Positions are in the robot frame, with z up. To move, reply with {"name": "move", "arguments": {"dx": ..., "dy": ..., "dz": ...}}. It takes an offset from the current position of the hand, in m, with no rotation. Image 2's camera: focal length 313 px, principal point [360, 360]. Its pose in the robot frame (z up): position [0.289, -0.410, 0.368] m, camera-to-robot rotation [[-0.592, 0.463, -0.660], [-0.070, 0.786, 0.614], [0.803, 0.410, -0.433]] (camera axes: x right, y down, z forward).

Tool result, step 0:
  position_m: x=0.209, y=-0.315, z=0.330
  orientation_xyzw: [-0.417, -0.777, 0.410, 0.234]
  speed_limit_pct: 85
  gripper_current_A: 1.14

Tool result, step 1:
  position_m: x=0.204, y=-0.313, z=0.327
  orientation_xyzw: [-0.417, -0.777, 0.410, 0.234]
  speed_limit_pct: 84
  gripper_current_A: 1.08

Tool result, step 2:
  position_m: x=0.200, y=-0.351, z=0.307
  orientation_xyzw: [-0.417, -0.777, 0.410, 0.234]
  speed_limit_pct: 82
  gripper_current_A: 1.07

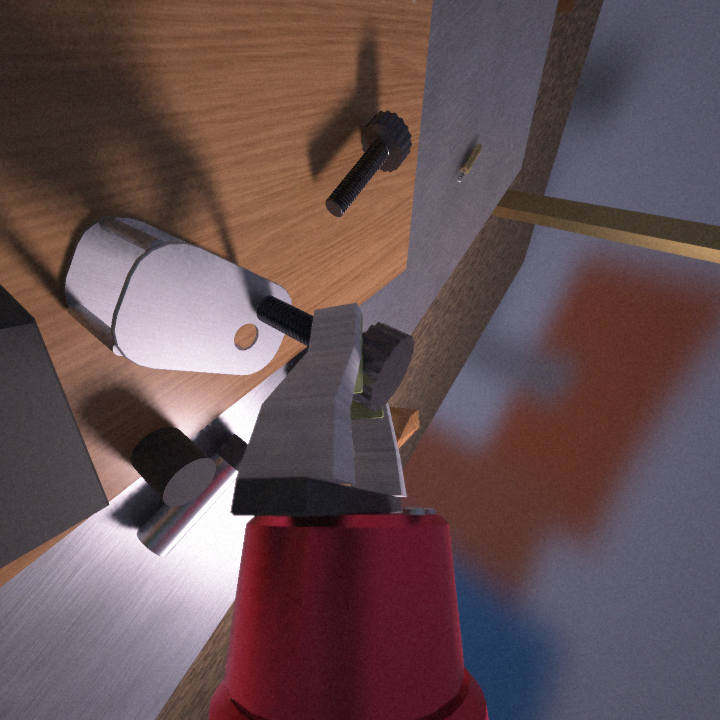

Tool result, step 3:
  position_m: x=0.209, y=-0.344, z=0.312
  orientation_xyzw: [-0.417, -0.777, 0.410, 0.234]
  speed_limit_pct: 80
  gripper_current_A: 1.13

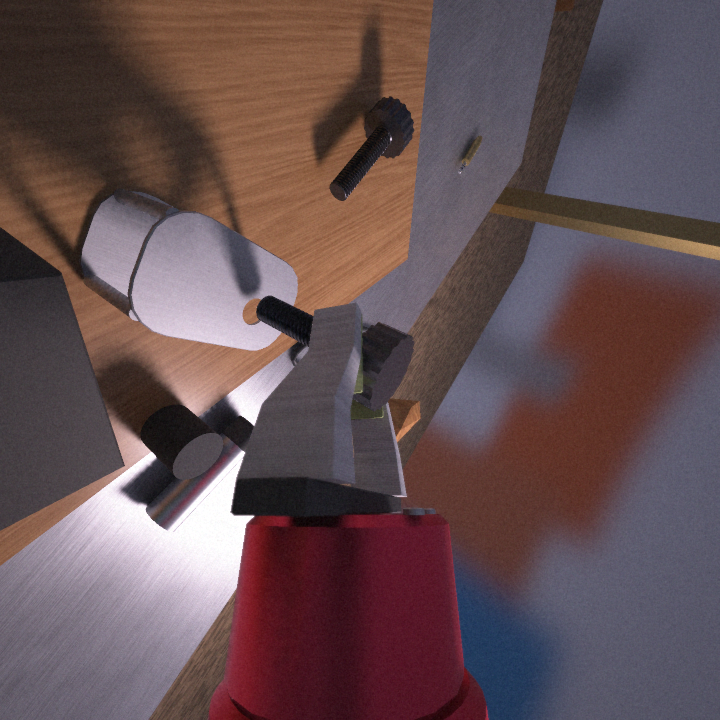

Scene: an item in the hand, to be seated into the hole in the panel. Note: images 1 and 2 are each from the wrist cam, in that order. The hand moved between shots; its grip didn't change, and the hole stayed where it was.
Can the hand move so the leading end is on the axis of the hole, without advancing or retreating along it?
{"name": "move", "arguments": {"dx": 0.002, "dy": 0.004, "dz": 0.000}}
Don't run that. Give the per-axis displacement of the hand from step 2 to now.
x=0.009, y=0.007, z=0.005
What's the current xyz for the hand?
x=0.209, y=-0.344, z=0.312
